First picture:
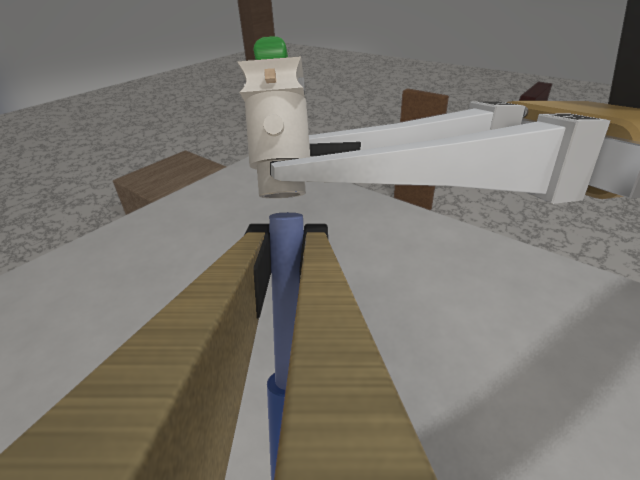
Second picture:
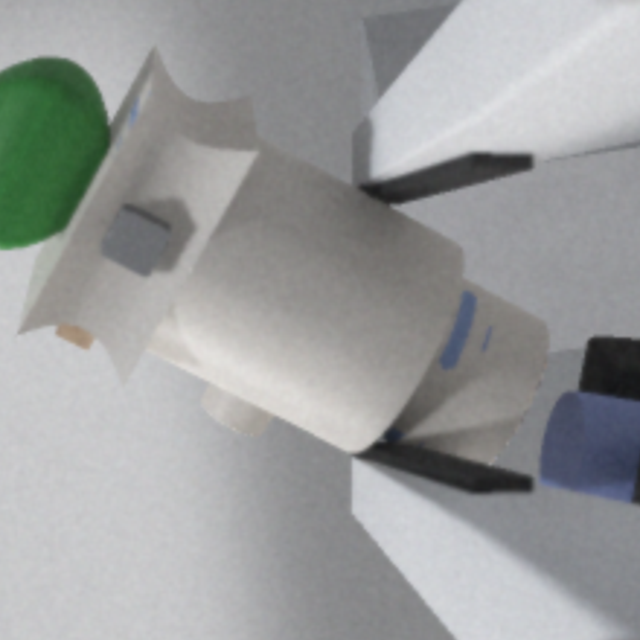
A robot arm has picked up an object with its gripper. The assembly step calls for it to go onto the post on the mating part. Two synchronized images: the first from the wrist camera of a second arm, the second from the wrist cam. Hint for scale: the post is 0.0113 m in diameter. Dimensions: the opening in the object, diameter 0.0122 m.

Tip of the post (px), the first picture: [286, 215]
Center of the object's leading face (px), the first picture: [282, 195]
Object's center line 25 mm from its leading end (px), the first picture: [277, 121]
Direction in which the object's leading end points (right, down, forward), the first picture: [0.07, 1.00, -0.01]
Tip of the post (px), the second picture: [561, 452]
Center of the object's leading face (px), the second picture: [502, 399]
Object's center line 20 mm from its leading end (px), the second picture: [306, 296]
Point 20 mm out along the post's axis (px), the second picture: [345, 418]
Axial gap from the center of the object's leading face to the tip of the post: 6 mm
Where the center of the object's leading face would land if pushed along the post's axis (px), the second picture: [567, 409]
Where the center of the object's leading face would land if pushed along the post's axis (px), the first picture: [283, 213]
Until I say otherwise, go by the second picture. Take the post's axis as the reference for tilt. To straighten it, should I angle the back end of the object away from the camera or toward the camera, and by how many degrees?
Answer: Away from the camera, 2 degrees
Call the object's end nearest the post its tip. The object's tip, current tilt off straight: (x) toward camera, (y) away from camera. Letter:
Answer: y
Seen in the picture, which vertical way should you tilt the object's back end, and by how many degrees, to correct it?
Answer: Down, 17°
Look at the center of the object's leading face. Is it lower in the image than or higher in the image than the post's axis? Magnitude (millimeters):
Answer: 4 mm higher
